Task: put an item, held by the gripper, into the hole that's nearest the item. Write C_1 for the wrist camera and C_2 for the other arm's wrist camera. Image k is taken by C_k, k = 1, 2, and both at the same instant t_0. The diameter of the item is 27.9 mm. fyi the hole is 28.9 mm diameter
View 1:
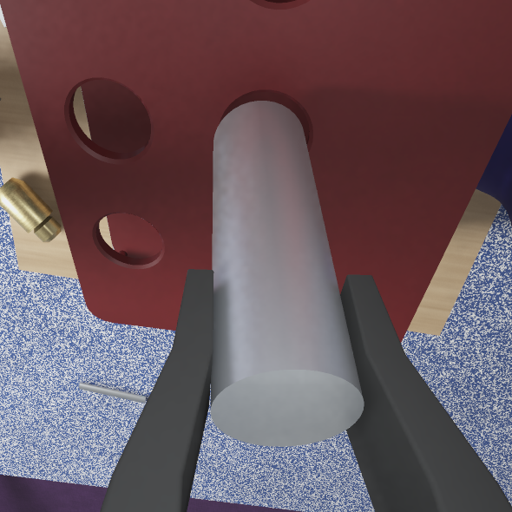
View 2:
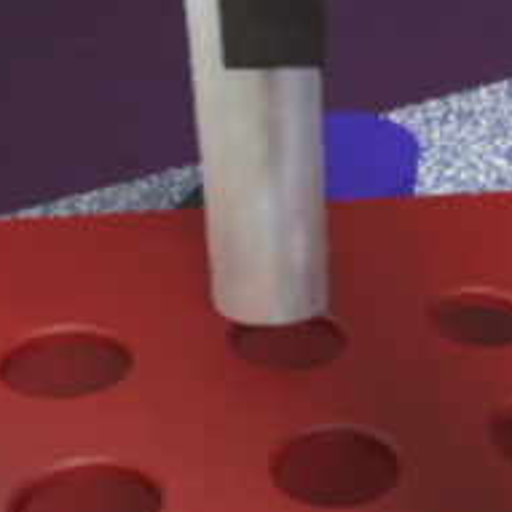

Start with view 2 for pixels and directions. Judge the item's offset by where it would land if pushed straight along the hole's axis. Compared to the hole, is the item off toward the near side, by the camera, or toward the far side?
Toward the near side, 1.9 mm.
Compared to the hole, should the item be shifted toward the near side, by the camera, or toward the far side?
Toward the far side, 1.9 mm.
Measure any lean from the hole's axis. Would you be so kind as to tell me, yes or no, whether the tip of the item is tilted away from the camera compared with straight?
No
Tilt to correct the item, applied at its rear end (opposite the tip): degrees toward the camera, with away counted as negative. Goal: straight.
8°
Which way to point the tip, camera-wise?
Away from the camera.
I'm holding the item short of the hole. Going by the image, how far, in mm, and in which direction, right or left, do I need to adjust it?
4.1 mm, right
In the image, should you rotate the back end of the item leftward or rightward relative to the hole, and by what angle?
Rightward, 2°
